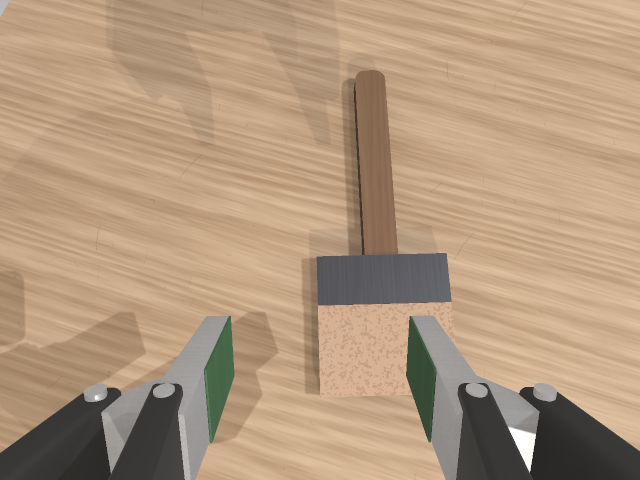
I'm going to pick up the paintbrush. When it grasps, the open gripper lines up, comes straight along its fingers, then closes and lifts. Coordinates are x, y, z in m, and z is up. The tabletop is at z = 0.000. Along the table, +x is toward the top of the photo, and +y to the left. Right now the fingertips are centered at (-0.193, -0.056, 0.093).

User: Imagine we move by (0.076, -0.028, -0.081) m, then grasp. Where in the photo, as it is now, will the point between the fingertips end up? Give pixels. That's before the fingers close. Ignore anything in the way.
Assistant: (371, 207)

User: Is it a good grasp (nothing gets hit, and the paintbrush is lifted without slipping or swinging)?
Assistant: Yes.
